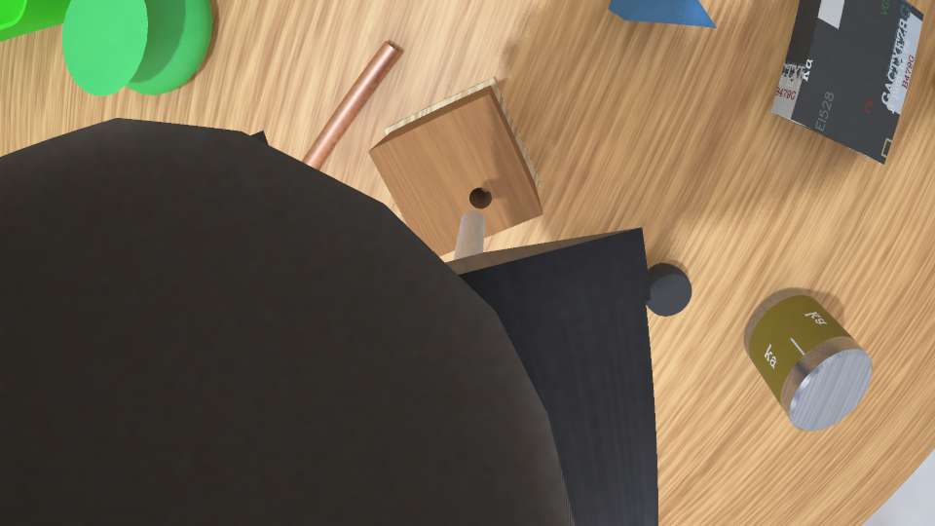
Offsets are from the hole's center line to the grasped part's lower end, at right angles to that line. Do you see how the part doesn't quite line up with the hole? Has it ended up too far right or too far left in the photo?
It's ended up too far left.
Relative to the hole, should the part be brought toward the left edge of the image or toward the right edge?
It should be brought toward the right edge.
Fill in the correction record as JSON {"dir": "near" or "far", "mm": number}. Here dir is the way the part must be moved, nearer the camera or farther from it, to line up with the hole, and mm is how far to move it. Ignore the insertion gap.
{"dir": "far", "mm": 3}
